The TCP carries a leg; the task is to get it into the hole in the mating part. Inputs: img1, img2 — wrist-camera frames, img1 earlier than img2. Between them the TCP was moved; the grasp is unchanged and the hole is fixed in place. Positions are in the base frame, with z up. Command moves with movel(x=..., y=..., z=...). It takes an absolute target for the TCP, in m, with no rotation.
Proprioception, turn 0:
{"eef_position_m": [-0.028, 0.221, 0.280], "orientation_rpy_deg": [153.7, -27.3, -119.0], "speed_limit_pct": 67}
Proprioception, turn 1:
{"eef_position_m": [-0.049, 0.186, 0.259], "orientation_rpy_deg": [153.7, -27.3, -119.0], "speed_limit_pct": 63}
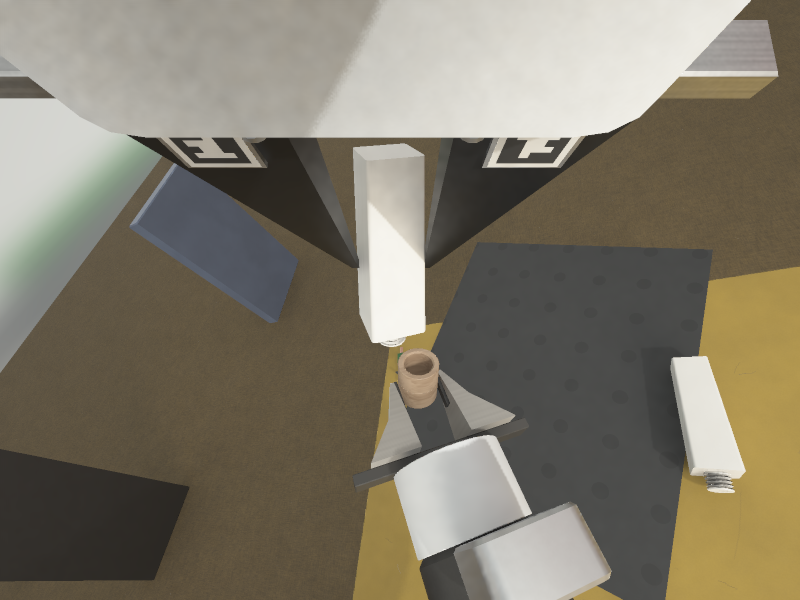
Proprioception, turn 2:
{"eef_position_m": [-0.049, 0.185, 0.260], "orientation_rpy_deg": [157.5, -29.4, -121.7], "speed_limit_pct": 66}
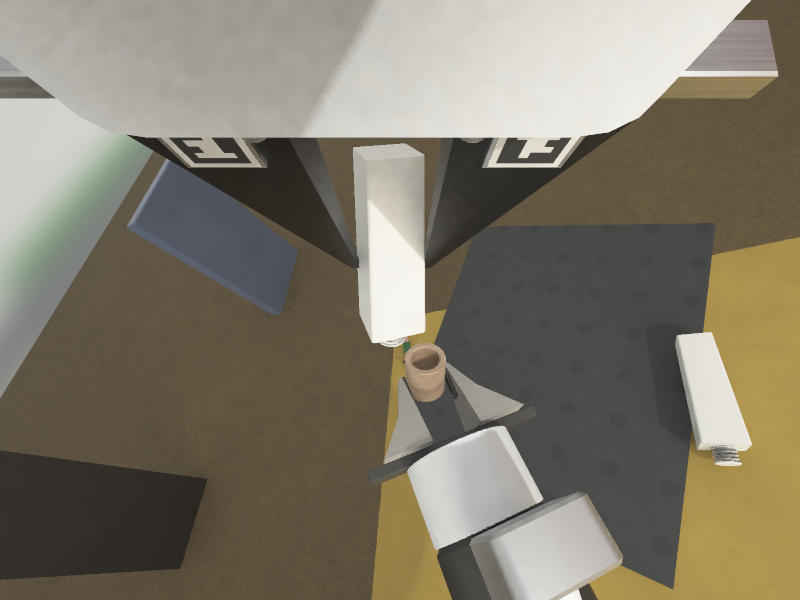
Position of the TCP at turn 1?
[-0.049, 0.186, 0.259]
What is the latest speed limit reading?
66%
